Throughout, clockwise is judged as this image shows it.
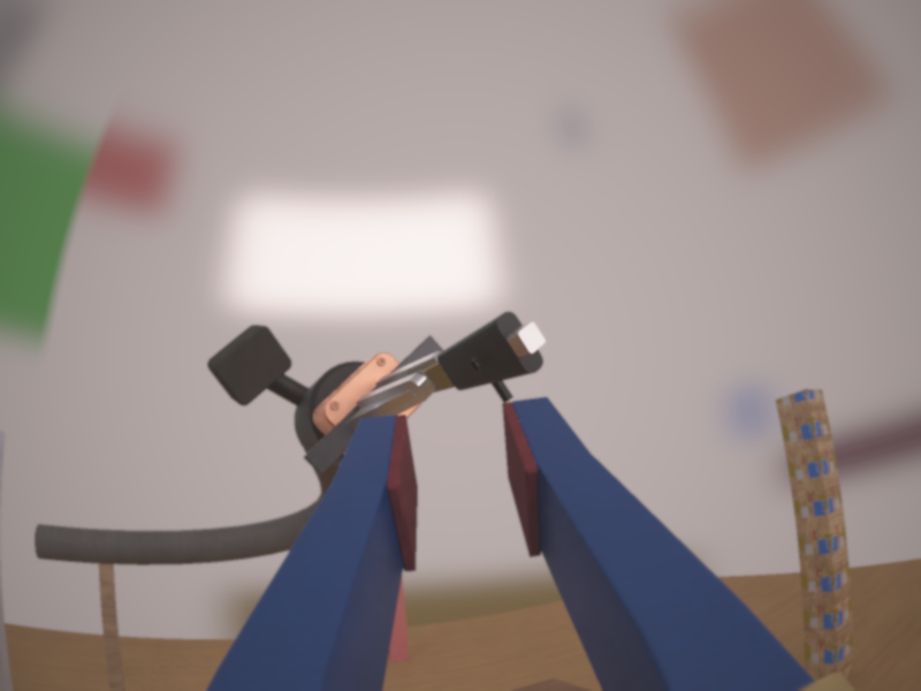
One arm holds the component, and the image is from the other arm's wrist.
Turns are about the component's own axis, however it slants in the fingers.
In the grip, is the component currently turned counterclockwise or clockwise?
Clockwise
